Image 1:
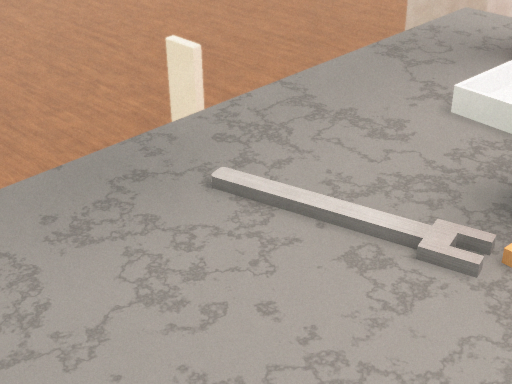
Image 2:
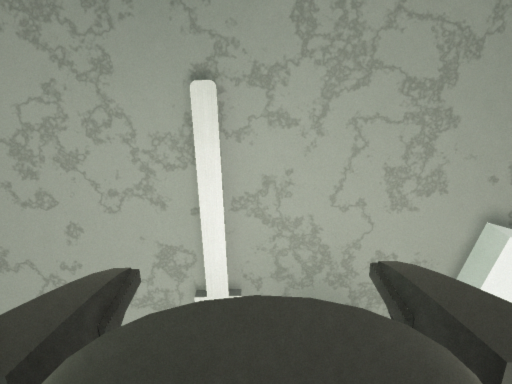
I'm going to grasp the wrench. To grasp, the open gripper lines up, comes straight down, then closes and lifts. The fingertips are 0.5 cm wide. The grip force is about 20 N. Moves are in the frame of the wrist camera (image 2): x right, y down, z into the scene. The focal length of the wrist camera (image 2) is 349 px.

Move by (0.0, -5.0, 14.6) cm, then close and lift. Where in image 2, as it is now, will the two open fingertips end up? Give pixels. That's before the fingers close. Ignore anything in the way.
(208, 155) and (301, 153)

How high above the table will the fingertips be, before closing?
0.2 cm

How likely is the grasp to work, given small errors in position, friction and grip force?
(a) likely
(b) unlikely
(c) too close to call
b
